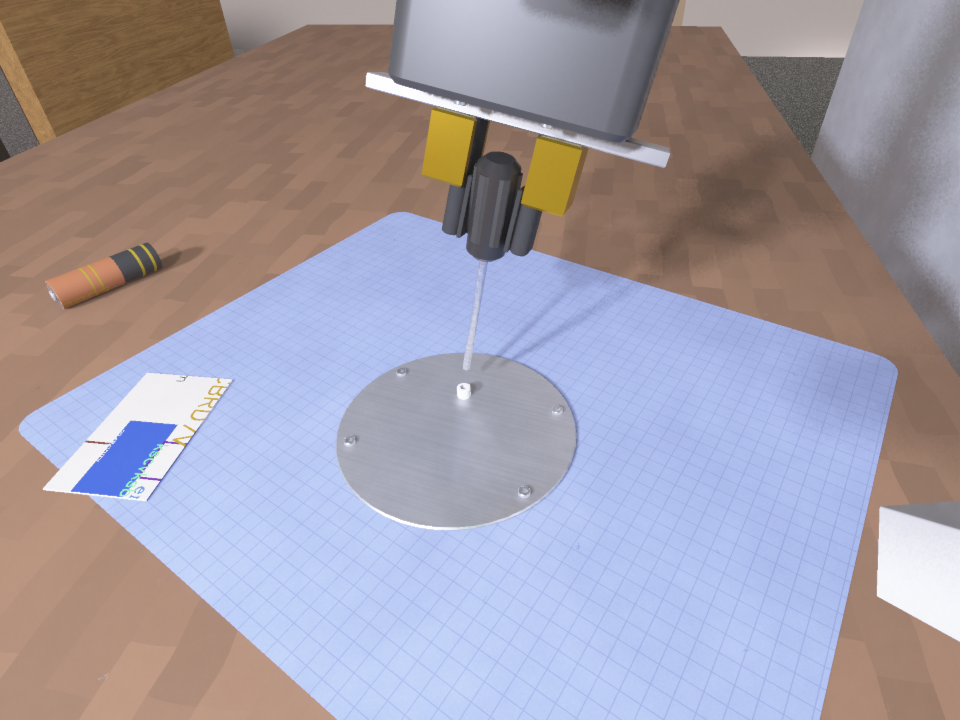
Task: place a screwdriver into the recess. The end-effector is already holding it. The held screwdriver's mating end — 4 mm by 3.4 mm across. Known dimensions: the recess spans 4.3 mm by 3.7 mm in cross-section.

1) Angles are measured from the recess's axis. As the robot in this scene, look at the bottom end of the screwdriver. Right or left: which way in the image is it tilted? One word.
left
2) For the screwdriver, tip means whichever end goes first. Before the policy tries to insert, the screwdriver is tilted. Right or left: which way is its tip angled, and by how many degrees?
Left, 9 degrees
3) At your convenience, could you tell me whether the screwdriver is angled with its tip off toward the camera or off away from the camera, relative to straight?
Away
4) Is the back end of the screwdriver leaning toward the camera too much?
Yes
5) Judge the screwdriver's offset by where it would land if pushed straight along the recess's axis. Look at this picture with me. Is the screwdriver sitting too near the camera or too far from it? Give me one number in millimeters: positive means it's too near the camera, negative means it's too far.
-4.4 mm
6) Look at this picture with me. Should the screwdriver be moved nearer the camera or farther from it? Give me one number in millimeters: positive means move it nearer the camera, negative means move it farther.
+4.4 mm
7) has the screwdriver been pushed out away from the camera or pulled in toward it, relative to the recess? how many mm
pushed out away from the camera, 4.4 mm
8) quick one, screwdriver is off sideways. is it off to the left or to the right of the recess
to the right
